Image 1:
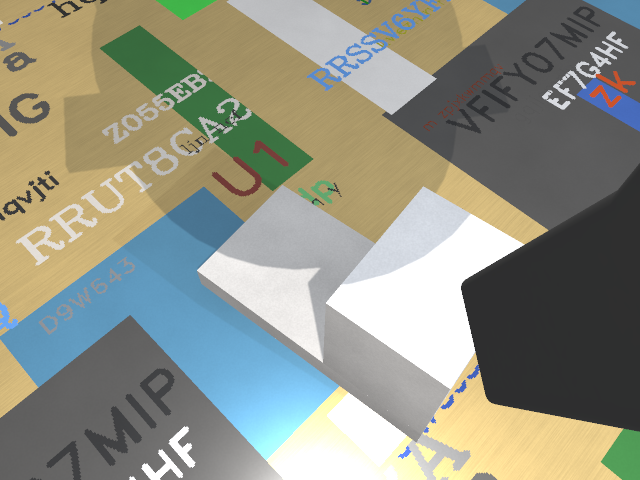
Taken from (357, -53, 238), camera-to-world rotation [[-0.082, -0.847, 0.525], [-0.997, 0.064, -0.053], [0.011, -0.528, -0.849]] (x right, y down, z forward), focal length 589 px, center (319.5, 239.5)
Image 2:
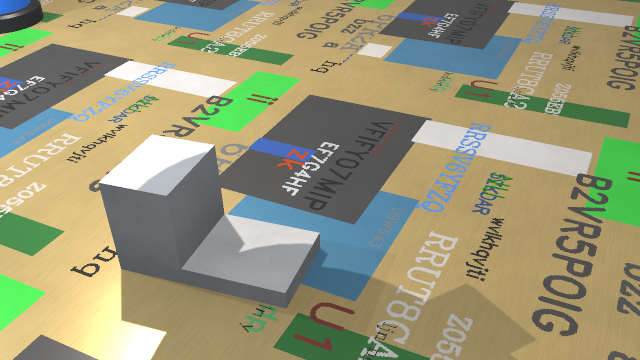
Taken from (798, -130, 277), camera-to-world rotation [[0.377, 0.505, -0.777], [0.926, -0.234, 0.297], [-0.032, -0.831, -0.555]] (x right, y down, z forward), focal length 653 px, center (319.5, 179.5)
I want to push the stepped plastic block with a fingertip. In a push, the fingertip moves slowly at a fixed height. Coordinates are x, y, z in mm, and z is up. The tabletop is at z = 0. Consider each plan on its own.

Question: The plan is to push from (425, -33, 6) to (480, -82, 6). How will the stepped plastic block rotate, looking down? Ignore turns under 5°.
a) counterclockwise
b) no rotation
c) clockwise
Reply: c

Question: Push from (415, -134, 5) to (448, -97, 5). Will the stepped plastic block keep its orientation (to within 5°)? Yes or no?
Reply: Yes

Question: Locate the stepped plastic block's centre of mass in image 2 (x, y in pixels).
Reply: (186, 218)

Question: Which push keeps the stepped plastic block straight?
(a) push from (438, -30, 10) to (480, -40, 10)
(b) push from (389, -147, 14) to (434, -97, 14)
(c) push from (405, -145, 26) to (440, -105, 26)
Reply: (c)

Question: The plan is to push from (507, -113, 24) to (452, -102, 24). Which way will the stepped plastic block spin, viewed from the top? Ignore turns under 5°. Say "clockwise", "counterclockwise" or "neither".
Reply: clockwise

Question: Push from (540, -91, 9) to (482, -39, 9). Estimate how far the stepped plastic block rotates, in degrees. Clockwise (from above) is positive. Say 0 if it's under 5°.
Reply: -35

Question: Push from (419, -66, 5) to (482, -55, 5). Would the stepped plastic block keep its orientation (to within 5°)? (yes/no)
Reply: no

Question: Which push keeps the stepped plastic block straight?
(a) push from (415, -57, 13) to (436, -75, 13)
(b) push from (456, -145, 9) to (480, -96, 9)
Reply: (a)

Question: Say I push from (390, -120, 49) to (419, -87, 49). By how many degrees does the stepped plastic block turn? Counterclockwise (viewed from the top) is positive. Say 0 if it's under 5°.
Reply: -16
